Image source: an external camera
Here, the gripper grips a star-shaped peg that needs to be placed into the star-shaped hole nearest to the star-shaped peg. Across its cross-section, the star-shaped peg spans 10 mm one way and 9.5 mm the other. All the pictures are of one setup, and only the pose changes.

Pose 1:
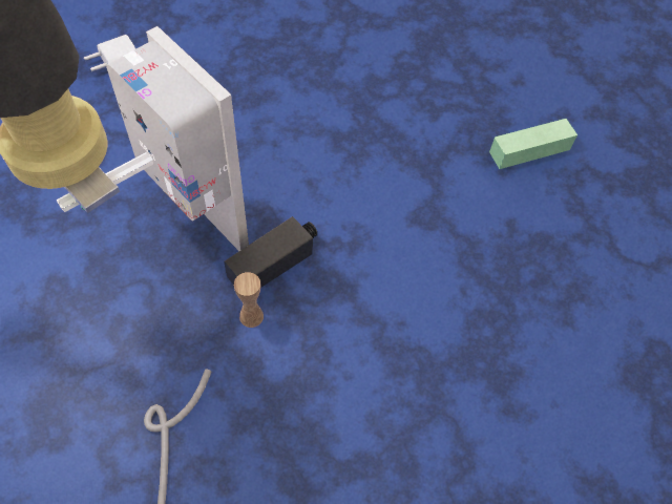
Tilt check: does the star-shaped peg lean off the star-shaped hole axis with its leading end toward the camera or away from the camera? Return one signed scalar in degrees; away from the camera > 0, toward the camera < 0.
0
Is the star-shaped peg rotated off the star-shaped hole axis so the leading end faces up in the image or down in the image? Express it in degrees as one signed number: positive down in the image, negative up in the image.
3
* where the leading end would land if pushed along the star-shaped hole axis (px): (166, 147)

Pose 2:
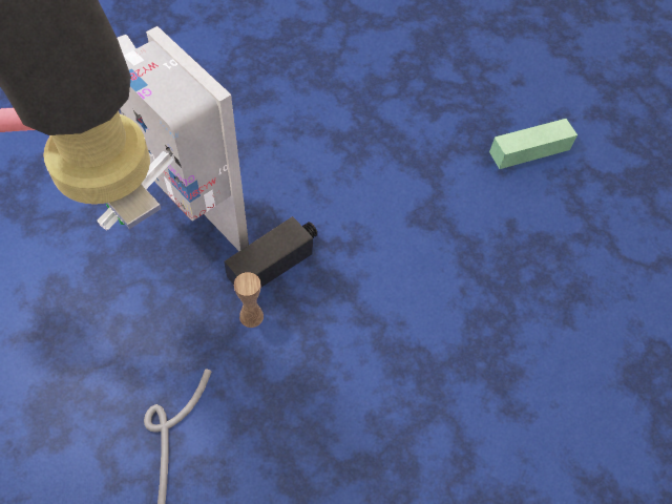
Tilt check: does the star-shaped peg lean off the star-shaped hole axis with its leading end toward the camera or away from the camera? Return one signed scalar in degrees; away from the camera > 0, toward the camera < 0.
5
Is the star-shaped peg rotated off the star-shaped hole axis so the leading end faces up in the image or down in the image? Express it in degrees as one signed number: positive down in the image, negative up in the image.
-14
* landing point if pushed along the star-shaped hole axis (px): (170, 154)

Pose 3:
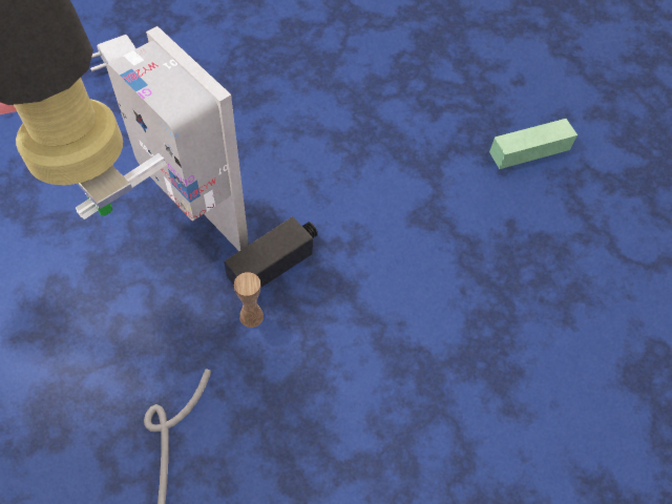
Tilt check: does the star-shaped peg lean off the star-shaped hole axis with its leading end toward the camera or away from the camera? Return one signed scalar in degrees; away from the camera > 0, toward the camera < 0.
0
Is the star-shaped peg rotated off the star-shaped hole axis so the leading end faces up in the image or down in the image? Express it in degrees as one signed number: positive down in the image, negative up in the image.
-2
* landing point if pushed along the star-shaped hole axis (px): (170, 154)

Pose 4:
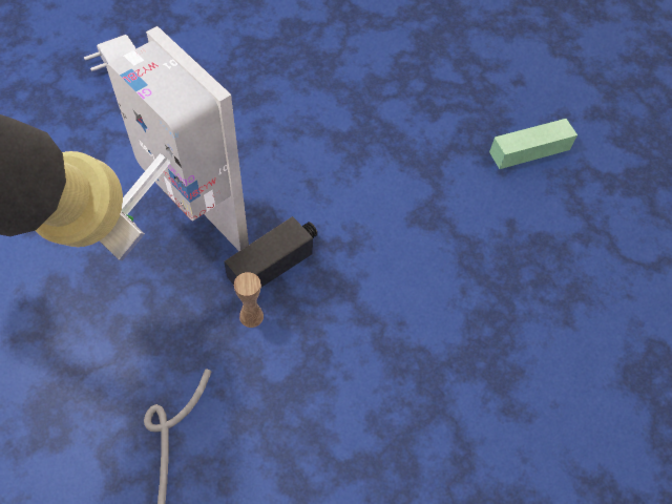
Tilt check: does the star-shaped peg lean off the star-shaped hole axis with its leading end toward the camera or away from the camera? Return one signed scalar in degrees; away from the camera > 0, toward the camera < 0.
-21
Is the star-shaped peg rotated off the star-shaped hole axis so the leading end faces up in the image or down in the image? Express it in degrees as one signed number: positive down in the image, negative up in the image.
-18
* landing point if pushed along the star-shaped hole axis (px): (168, 156)

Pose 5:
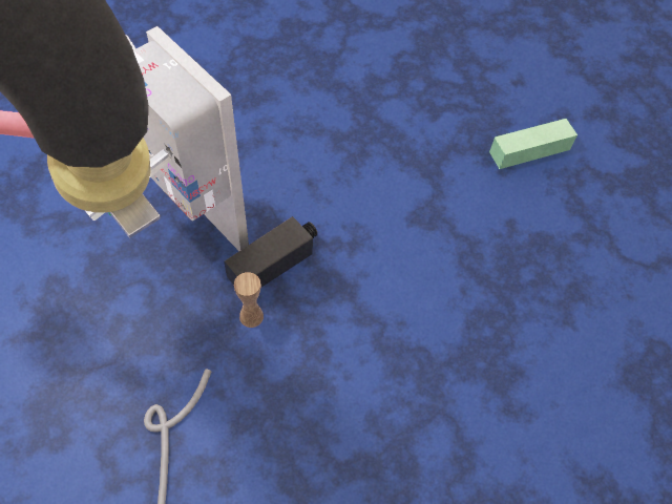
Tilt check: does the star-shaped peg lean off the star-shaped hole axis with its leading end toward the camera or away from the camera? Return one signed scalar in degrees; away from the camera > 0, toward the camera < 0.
-7
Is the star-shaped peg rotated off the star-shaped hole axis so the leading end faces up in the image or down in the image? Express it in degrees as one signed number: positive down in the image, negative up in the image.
-7
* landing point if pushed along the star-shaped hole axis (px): (169, 153)

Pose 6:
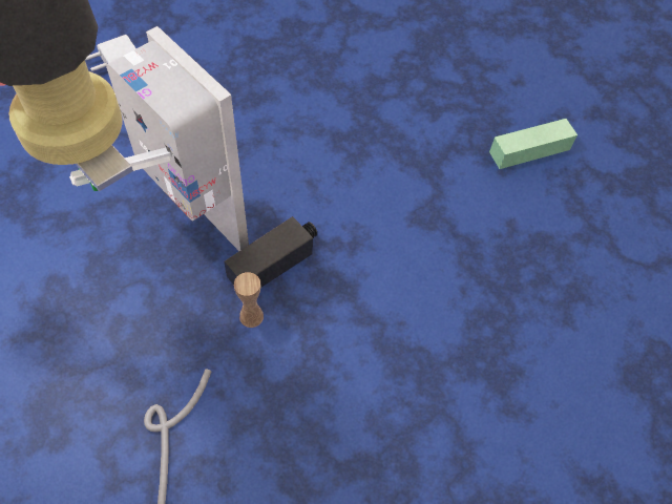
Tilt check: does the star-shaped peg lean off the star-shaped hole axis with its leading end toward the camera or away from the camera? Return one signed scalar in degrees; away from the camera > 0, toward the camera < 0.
12
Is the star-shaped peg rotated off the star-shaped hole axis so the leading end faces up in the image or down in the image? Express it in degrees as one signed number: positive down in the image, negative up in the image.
14
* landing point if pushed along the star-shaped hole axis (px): (171, 152)

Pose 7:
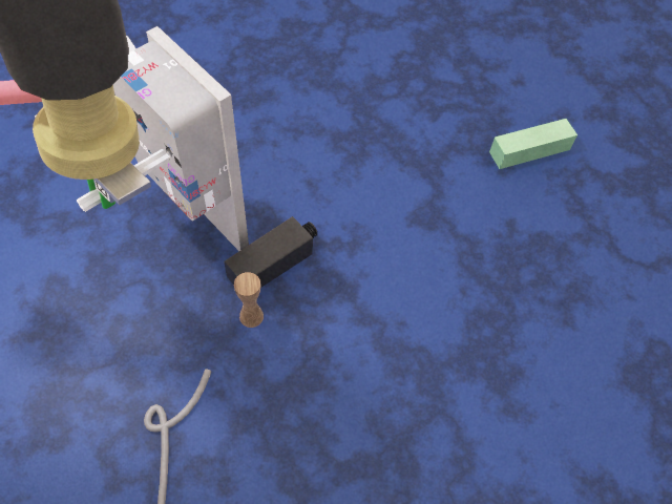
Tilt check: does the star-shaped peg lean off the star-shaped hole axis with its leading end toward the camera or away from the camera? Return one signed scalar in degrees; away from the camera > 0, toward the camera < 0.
-1
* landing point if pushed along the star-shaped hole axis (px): (170, 151)

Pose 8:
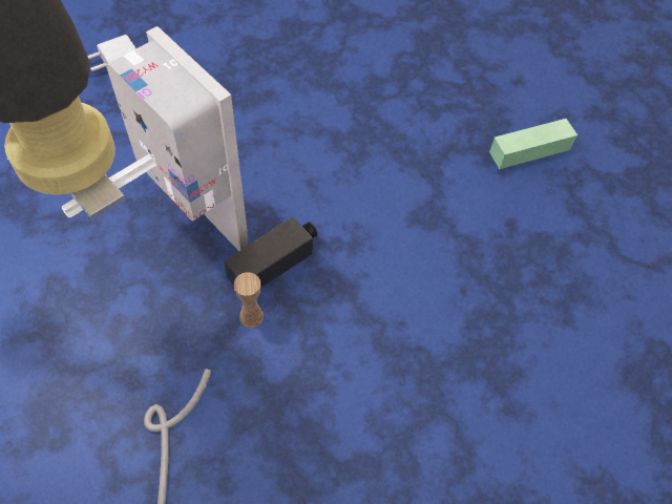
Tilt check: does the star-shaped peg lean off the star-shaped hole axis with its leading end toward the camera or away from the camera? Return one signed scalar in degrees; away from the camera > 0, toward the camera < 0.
0
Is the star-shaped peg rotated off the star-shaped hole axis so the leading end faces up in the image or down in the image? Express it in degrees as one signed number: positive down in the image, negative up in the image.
0
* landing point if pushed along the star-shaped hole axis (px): (169, 150)
